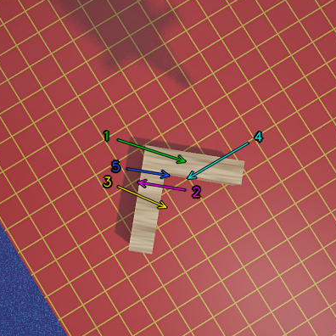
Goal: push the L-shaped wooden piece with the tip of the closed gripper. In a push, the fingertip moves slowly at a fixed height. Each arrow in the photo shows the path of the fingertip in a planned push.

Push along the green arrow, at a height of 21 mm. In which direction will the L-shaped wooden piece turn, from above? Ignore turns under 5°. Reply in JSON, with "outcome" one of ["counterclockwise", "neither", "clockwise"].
{"outcome": "clockwise"}
